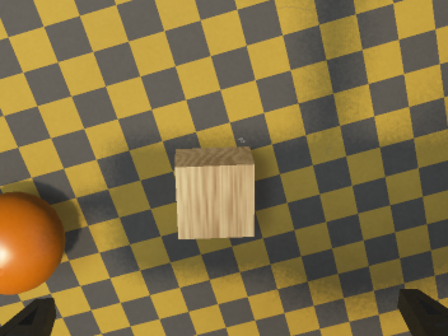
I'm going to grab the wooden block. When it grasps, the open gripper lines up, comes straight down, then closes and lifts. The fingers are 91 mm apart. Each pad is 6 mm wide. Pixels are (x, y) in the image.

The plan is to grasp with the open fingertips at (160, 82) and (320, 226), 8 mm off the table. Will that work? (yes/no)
no
